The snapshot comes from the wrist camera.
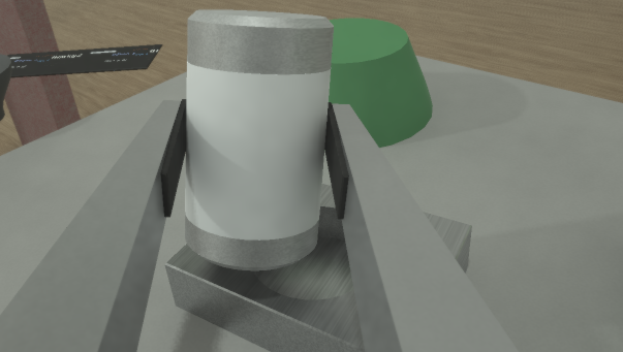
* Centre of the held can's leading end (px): (251, 241)
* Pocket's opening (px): (314, 248)
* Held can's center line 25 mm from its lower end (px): (255, 154)
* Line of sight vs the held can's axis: 63.6 degrees
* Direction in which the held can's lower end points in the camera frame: [-0.05, 0.97, 0.23]
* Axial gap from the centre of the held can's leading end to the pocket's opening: 6.9 mm
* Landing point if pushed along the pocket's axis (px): (254, 259)

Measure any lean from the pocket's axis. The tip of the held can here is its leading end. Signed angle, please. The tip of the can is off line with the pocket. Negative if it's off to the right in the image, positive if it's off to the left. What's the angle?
9.4°

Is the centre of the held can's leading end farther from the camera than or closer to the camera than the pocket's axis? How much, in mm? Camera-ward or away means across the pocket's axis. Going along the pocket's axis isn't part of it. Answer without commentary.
1.6 mm closer

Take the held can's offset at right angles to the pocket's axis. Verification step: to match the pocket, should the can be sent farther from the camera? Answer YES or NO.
YES

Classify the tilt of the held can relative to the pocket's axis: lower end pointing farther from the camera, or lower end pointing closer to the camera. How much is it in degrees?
15.3 degrees closer

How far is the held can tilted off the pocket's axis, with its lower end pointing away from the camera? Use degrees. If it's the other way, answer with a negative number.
-15.3
